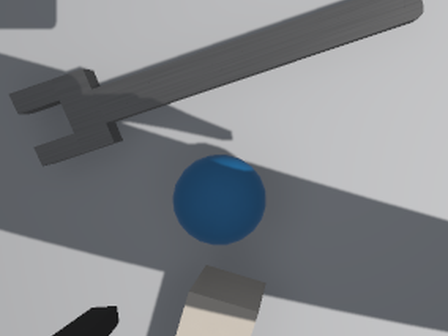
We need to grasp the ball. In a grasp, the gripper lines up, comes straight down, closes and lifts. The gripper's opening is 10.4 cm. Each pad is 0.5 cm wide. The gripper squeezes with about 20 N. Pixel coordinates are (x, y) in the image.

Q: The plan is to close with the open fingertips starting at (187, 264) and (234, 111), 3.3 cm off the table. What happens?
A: It's held firmly, and lifts cleanly.
